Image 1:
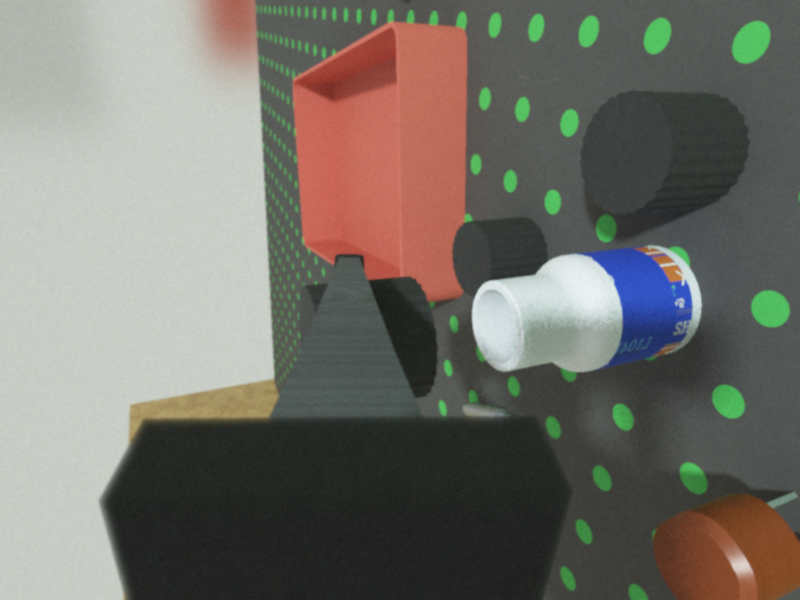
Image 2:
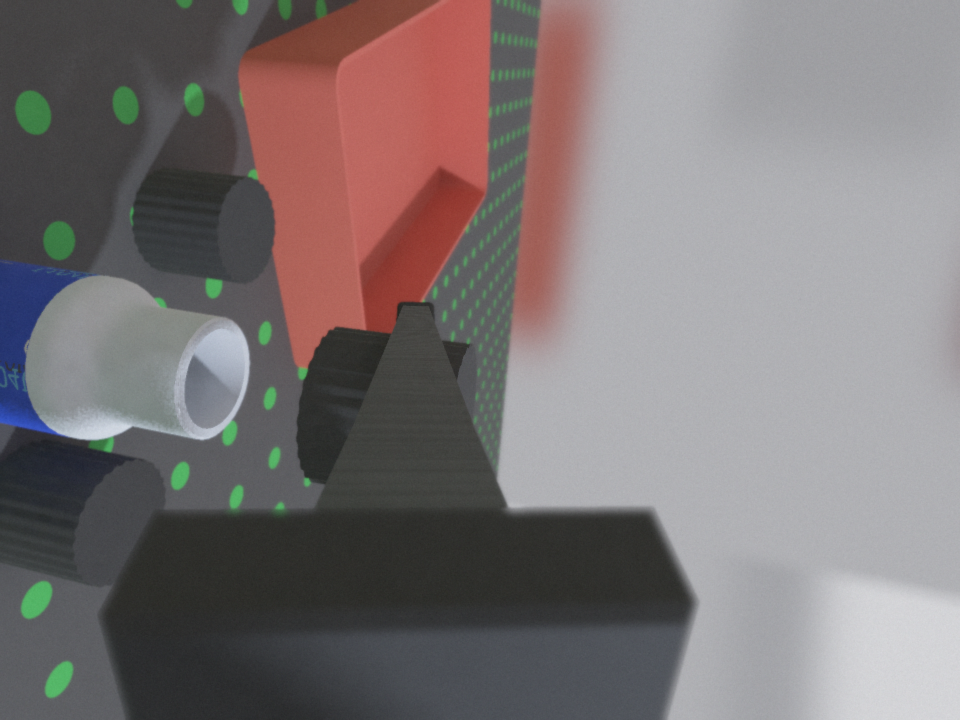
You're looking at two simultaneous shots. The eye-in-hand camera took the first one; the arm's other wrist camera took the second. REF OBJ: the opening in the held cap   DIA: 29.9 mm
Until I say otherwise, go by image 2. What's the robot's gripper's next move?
Tilt the held cap's back end 3.2 deg closer to the camera, pivoting on its leading end. Move the held cap 1.1 mm up in the image and 0.7 mm closer to the camera. Then guide it straight on.
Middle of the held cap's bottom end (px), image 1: (413, 336)
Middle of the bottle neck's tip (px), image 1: (495, 326)
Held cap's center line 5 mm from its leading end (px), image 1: (397, 338)
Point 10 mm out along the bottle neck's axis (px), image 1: (466, 331)
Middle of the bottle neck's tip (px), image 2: (216, 378)
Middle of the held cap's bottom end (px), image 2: (329, 404)
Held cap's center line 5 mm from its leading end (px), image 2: (350, 407)
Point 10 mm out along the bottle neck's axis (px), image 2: (256, 385)
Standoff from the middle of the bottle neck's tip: 27.7 mm
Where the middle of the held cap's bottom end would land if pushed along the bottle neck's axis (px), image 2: (217, 383)
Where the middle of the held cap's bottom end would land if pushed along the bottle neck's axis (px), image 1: (495, 322)
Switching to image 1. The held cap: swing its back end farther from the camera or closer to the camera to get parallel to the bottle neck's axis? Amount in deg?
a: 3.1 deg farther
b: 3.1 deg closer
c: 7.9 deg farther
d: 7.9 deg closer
b
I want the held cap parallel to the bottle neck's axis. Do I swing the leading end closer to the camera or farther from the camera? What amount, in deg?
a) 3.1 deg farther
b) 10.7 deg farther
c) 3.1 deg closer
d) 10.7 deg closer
a
